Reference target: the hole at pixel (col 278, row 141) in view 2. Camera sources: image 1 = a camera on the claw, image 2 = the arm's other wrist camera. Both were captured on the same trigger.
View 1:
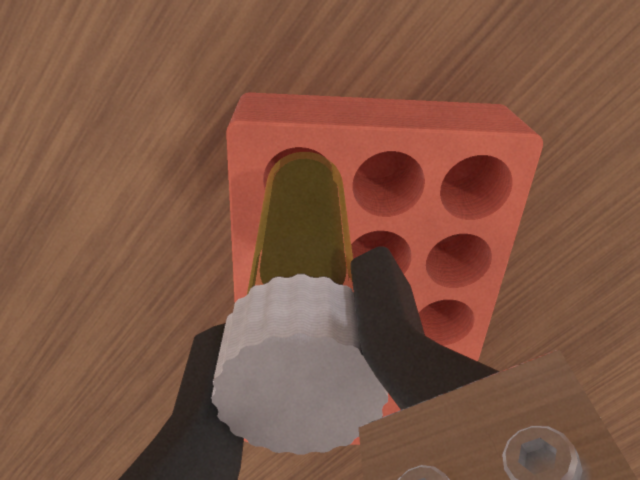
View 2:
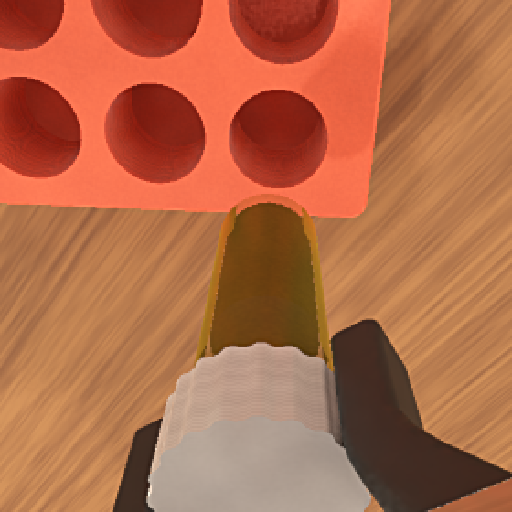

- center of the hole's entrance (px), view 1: (299,181)
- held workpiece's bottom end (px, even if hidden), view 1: (304,186)
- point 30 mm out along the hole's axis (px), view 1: (297,229)
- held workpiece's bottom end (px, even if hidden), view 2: (268,237)
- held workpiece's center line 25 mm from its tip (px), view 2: (266,299)
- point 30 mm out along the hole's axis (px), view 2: (277,186)
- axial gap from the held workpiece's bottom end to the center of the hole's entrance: 27.8 mm
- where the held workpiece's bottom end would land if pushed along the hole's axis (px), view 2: (270,188)
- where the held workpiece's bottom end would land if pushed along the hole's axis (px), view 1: (305,146)
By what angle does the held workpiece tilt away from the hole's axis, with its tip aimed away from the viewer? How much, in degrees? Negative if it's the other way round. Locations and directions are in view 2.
0
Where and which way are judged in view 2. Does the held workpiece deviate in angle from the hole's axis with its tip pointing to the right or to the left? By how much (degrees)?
0°
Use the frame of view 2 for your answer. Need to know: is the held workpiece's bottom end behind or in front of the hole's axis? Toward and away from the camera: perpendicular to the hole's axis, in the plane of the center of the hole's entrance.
behind
